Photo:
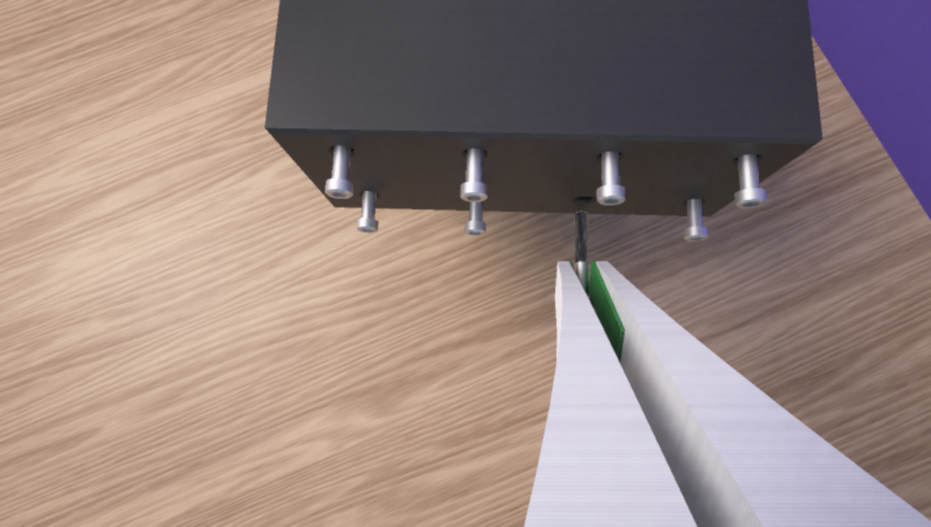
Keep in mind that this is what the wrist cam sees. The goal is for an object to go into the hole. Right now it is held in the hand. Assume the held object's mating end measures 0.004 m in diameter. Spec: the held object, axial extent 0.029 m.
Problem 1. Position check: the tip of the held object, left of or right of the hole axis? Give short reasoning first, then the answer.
Tip at [581, 212], hole at [584, 200]
Gap along the axis ≈ 1.3 mm
Pushed straight in, it lands at [580, 208]
Its miss has a component of 3.5 px left
Scale that way ≈ 3.49 px/mm
Offset = 3.5 / 3.49 = 1.0 mm
=> Left

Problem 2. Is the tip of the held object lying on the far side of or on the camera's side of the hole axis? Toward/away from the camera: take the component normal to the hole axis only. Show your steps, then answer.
Tip at [581, 212], hole at [584, 200]
Gap along the axis ≈ 1.3 mm
Pushed straight in, it lands at [580, 208]
Its miss has a component of 8.2 px away from the camera
Scale that way ≈ 1.06 px/mm
Offset = 8.2 / 1.06 = 7.7 mm
=> Far side

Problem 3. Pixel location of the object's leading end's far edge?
[581, 214]

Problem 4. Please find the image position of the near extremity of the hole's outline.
[584, 197]

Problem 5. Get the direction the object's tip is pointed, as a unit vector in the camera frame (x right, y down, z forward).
[0.03, -0.98, 0.18]
